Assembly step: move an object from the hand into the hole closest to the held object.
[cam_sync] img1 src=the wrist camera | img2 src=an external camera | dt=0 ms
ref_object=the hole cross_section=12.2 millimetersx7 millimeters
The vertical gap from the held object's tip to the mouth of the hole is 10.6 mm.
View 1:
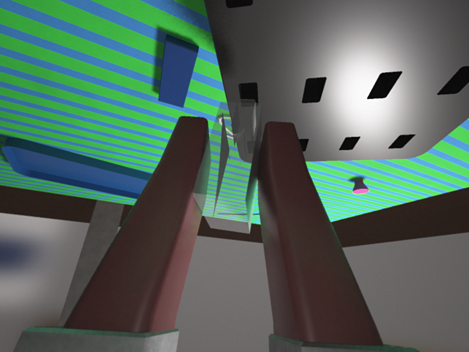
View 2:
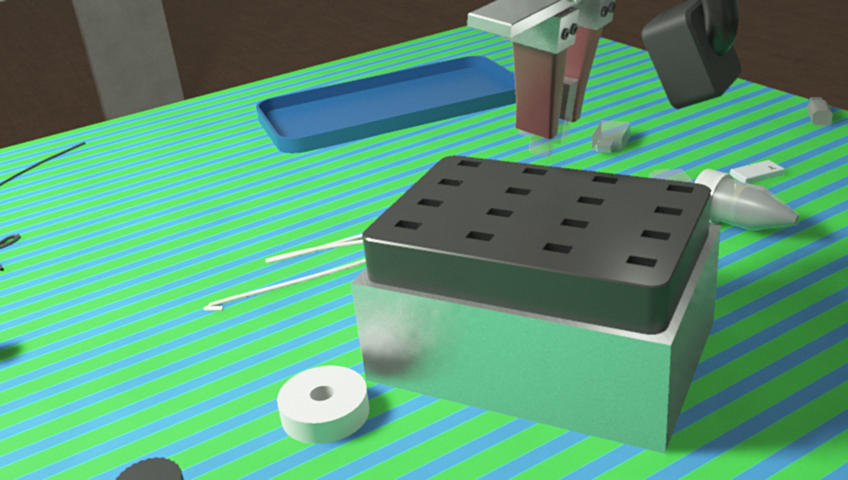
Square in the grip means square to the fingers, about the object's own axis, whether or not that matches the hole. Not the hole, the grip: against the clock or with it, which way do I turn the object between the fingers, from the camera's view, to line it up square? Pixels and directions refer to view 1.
with
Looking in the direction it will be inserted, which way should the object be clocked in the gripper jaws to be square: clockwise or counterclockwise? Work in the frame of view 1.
Clockwise
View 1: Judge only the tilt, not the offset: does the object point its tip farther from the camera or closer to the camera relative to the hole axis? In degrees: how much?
farther, 7°
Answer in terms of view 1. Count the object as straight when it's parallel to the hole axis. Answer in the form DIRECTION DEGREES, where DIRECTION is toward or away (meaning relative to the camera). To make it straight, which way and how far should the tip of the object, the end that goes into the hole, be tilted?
toward 7
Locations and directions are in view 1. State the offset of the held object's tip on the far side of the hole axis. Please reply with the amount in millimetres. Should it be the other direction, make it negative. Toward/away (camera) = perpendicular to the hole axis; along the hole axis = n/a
-3
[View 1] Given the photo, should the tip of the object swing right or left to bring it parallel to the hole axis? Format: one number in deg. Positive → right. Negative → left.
-8
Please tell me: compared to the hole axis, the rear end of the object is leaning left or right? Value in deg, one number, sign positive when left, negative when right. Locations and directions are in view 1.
8
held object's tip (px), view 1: (247, 110)
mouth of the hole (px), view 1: (248, 95)
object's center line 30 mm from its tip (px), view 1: (231, 184)
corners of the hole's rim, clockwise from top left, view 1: (237, 83), (257, 82), (258, 106), (241, 107)
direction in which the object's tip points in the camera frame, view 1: [0.18, -0.84, 0.52]
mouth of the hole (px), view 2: (534, 171)
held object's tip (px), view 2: (540, 153)
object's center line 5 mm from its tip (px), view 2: (542, 144)
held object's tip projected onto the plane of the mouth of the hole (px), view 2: (541, 172)
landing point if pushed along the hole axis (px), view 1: (248, 88)
